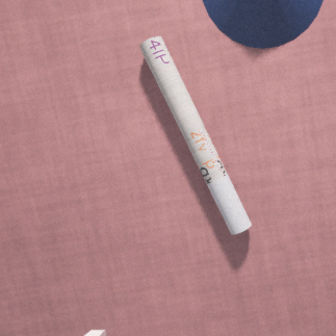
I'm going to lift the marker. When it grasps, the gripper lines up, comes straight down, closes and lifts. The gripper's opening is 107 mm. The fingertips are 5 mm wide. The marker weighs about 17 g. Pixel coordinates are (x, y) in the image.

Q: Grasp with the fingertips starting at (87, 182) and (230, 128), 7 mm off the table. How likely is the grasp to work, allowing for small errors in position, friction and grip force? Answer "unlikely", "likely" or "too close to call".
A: likely
